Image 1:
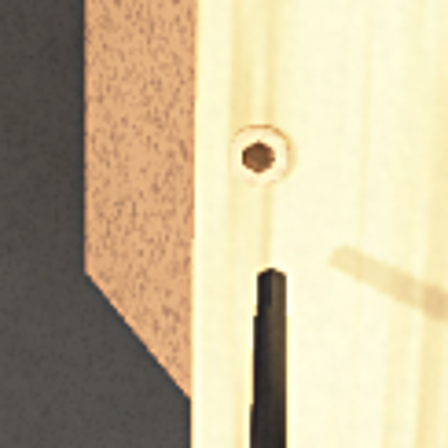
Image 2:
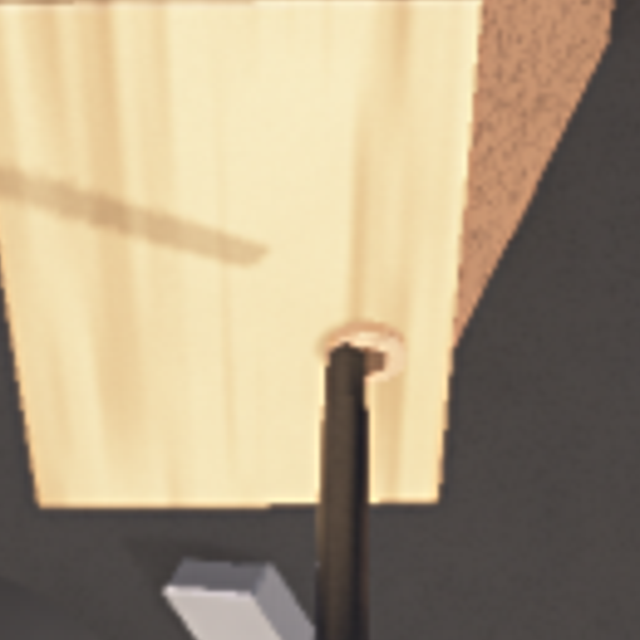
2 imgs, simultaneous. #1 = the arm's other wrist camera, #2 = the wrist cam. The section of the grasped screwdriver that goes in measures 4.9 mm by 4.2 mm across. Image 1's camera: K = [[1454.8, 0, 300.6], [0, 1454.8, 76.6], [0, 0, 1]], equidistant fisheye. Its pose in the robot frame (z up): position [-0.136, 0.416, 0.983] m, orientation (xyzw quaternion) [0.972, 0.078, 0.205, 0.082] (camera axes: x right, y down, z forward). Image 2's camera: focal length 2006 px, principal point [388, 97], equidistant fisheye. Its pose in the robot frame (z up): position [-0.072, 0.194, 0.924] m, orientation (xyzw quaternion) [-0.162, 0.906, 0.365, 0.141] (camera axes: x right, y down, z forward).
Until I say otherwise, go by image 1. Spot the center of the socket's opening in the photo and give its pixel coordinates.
[258, 157]
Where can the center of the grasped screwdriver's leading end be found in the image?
[271, 279]
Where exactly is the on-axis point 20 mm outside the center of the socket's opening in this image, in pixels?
[248, 193]
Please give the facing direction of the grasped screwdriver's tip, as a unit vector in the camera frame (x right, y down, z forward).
[-0.01, -0.45, 0.89]
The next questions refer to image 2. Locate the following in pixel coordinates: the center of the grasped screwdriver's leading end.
[346, 359]
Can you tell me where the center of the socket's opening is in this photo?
[366, 361]
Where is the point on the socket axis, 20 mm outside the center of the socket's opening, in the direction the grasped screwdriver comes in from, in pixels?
[376, 502]
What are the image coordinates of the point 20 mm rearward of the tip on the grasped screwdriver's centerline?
[344, 475]
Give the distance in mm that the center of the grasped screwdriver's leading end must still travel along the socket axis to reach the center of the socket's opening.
12.2 mm
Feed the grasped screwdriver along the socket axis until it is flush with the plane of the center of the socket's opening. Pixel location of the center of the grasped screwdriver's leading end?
[342, 274]
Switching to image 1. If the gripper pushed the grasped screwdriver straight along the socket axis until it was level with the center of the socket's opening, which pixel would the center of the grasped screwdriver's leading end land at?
[276, 253]
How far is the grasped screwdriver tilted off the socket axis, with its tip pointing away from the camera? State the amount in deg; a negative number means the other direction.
-15
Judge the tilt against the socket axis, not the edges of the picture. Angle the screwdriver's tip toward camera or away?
away
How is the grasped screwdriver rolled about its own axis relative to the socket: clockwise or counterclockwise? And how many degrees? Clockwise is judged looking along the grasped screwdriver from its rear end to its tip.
Unclear from this view: probably between 23 deg clockwise and 5 deg counterclockwise. A closer look or another angle would help.
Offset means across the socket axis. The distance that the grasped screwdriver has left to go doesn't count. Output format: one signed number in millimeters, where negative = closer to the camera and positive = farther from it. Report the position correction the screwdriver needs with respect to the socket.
-14.1
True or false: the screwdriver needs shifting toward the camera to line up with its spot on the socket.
True
